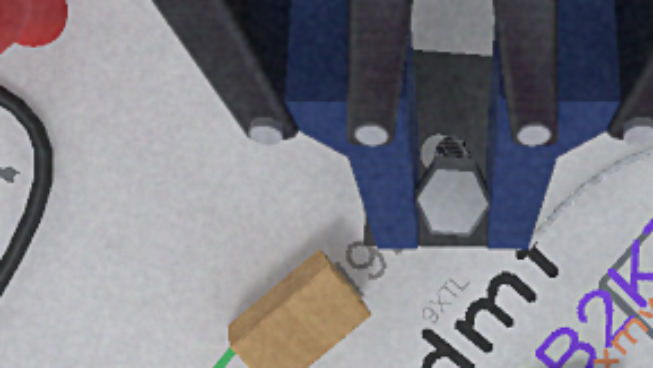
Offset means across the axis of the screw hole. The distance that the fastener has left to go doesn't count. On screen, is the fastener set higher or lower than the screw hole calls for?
higher
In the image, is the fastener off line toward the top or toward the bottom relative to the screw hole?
Toward the top
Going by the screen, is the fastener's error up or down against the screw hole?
The error is up on the screen.
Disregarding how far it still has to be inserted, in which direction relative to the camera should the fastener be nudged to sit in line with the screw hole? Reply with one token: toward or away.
away
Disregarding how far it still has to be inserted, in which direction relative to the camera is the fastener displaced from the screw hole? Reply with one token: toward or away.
toward
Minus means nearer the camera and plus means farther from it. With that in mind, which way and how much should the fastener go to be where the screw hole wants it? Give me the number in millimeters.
+2 mm
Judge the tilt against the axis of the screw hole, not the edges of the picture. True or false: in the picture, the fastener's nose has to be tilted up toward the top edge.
False
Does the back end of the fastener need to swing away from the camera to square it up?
Yes
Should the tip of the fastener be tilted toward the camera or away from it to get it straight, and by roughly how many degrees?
Toward the camera, 12°
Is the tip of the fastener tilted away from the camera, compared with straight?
Yes
